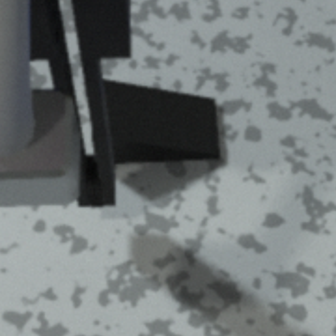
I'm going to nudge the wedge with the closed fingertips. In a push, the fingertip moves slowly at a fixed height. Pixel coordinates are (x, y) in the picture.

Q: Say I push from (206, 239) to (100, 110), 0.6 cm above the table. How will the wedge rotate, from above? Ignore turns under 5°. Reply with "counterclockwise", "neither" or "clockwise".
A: clockwise
